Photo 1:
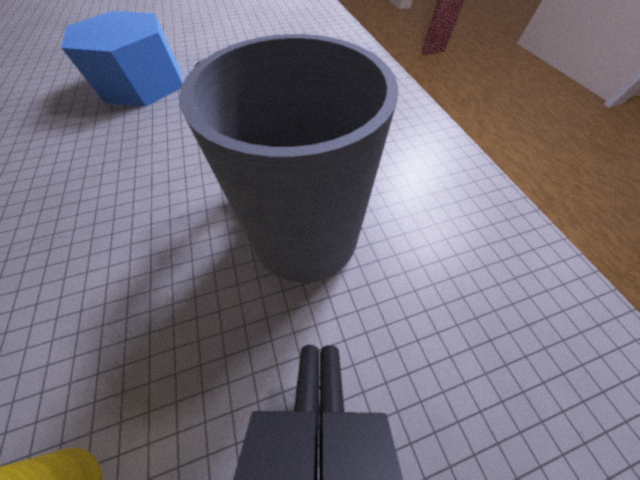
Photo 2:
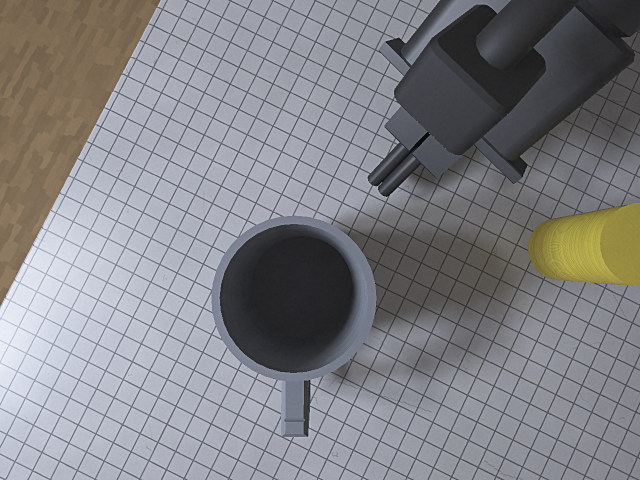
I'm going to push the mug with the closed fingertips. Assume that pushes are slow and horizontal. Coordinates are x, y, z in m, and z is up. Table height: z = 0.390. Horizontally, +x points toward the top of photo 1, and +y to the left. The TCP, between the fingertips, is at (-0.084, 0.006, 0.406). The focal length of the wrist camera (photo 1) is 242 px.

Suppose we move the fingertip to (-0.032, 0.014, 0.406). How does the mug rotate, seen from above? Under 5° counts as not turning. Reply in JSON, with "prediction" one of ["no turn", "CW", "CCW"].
{"prediction": "no turn"}
